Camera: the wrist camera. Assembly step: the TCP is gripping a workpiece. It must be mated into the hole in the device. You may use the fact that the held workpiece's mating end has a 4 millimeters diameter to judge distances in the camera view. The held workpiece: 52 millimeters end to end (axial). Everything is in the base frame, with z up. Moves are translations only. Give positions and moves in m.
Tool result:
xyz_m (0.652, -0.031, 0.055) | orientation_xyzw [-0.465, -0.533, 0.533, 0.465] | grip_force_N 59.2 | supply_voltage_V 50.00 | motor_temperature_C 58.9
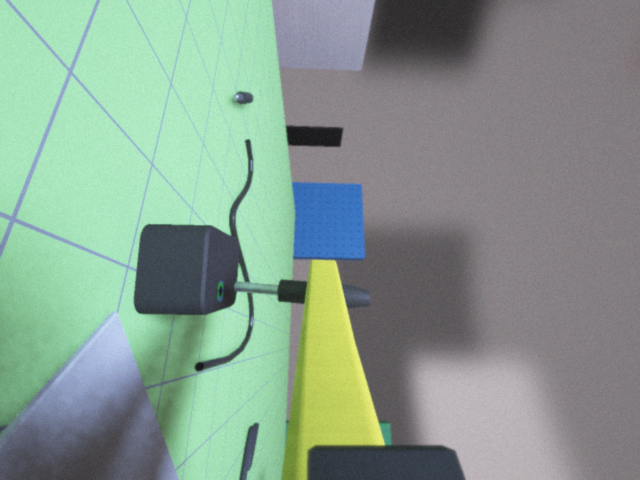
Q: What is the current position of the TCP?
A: (0.652, -0.031, 0.055)
